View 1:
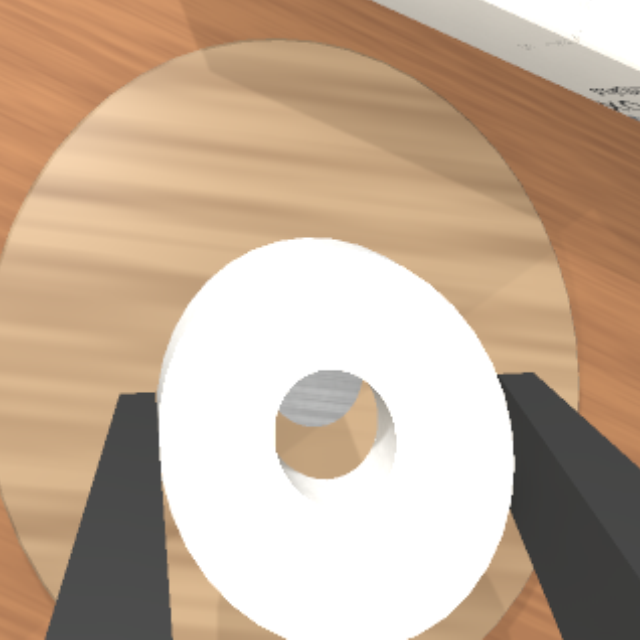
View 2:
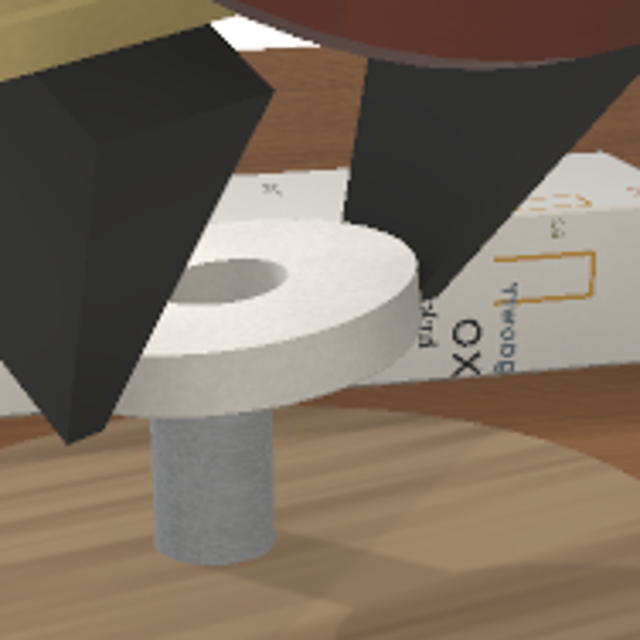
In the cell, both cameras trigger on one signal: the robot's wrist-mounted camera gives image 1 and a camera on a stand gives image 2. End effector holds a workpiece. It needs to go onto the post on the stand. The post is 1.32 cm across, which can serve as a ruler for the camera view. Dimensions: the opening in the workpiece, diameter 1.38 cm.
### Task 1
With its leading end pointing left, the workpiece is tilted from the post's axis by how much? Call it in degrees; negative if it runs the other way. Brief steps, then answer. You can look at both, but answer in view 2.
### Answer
Leading end at (229, 341)
10 mm back along its center line: (217, 250)
If it were straight, that would be at (226, 247)
The difference has a component of 9.7 px left
At about 9.84 px/mm, that's 9.7 / 9.84 = 1.0 mm
Its tail end leans asin(1.0 / 10) = 6° that way, so its leading end points right
So: -6
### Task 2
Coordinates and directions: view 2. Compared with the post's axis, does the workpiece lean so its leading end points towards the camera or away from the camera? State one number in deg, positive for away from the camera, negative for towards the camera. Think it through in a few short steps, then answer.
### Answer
If it were straight, the workpiece would be seen about 73° from end-on
It's seen about 69° from end-on
Its tail end leans 73 - 69 = 4° towards the camera, so its leading end points away from the camera
So: 4
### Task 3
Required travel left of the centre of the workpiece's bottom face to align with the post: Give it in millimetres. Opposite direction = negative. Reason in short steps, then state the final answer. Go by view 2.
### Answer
Leading end at (229, 341), post at (209, 355)
Gap along the axis ≈ 2.5 mm
Pushed straight on, it lands at (230, 364)
Its miss has a component of 20.7 px right
Scale that way ≈ 9.52 px/mm
Offset = 20.7 / 9.52 = 2.2 mm
So: 2.2
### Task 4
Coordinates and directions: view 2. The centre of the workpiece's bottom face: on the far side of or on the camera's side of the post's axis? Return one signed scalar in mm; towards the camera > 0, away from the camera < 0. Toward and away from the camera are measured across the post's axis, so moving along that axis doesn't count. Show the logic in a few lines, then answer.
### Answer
View 2: leading end at (229, 341), post at (209, 355)
View 1: leading end at (320, 414), post at (312, 367)
Let g be the gap along the axis, d the offset away from view 2's camera, and s the offset to the right in view 2
s ≈ 2.2 mm
In view 2 it looks 1.3 mm out along the axis: 0.96 g + 0.29 d = 1.3
In view 1 it looks 3.3 mm across the axis (down is positive): -0.99 d - 0.14 s = 3.3
Solving: g = 2.5 mm, d = -3.6 mm
So: 3.6
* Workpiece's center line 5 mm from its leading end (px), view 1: (331, 431)
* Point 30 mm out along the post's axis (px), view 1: (434, 481)
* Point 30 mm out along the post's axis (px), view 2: (199, 69)
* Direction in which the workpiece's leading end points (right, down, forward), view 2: [0.12, 0.90, 0.41]
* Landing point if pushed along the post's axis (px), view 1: (313, 406)
